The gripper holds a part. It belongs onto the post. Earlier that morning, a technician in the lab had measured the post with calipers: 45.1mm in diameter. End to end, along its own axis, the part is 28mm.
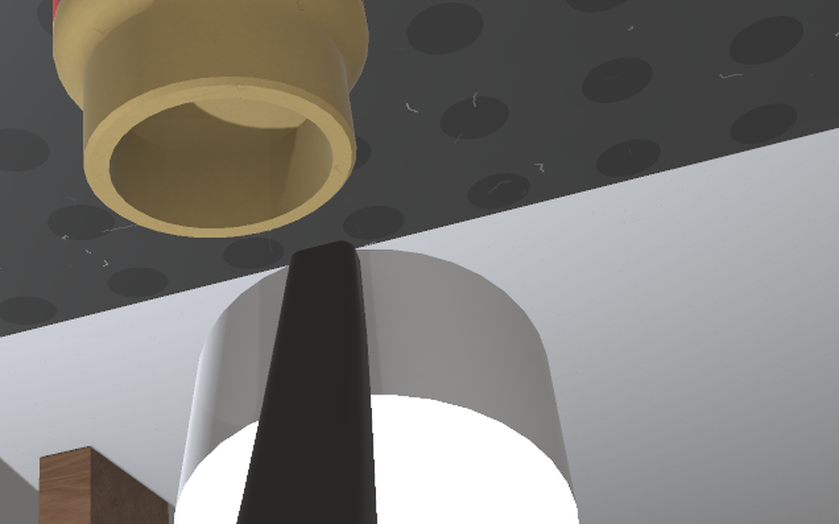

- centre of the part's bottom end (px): (372, 389)
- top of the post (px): (222, 168)
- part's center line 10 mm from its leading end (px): (373, 438)
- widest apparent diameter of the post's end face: 262 px
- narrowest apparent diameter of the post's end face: 151 px
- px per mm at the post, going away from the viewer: 3.5
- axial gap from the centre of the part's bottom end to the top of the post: 43.7 mm
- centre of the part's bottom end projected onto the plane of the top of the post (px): (339, 147)
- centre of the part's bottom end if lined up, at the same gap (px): (241, 411)
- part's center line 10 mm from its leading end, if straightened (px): (381, 453)
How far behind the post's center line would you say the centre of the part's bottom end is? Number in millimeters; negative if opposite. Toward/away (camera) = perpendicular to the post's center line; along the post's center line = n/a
-2.6
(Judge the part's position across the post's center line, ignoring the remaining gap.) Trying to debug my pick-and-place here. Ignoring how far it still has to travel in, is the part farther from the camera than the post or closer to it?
Closer
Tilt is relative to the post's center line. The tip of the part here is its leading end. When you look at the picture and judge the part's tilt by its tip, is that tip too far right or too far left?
The tip is too far right.
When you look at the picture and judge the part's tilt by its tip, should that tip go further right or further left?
The tip should go further left.
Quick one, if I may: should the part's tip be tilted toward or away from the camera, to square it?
Toward
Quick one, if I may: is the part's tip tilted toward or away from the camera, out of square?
Away
